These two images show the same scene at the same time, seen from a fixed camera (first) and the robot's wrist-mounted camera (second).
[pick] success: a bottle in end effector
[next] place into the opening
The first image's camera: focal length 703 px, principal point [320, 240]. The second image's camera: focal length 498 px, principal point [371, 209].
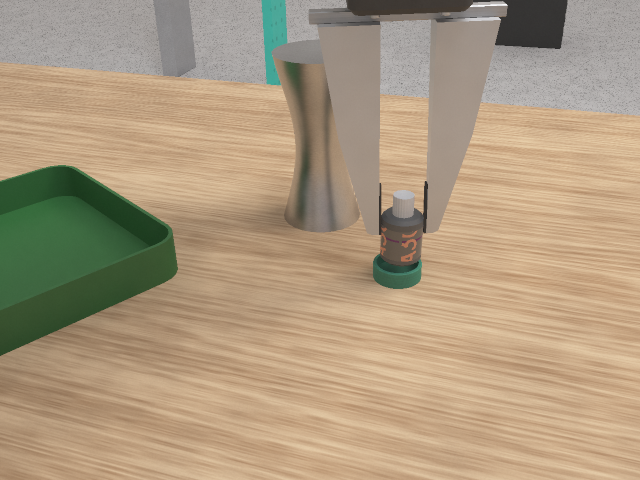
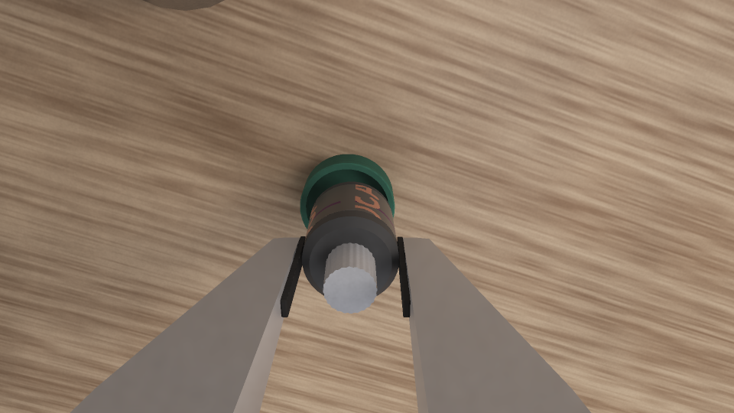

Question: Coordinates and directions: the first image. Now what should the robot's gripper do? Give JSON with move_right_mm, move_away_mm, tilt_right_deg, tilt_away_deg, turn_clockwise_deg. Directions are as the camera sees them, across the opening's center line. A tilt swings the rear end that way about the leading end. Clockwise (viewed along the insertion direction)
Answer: {"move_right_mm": -1.6, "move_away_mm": 1.2, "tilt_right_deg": -1, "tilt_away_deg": 0, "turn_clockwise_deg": 0}
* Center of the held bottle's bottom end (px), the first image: [400, 257]
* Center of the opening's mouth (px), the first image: [397, 261]
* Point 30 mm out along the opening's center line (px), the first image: [399, 217]
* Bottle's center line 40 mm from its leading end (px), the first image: [403, 197]
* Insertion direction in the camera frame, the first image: [0.02, 0.87, 0.49]
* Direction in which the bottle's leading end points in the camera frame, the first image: [0.01, 0.87, 0.49]
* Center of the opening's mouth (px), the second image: [347, 208]
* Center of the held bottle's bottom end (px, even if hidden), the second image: [351, 217]
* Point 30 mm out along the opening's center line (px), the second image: [343, 253]
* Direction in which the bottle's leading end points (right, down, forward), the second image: [-0.03, -0.38, 0.93]
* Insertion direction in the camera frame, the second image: [-0.01, -0.38, 0.93]
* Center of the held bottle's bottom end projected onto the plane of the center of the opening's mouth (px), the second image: [352, 212]
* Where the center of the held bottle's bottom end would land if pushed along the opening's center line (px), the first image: [400, 262]
